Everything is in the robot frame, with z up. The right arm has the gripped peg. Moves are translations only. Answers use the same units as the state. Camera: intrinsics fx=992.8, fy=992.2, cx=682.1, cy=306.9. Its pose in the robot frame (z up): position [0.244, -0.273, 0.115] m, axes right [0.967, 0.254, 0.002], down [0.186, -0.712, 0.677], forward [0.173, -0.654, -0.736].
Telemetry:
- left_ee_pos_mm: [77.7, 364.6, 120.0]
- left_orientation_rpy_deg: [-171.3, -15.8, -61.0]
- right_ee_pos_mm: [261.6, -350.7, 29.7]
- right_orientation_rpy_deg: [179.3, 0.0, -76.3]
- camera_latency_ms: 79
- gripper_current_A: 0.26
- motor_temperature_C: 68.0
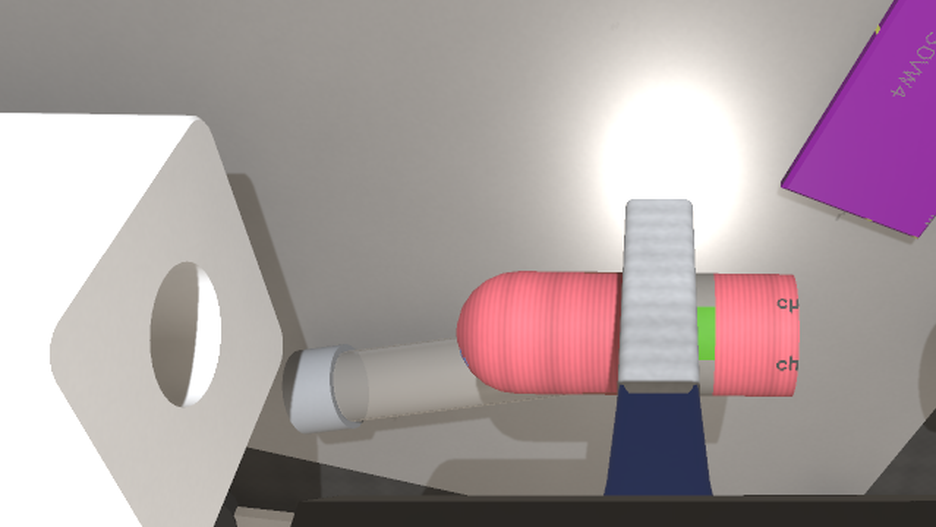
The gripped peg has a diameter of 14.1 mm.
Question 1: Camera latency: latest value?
79 ms
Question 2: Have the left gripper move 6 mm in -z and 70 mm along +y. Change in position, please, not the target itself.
[0.0, 70.0, -6.0]
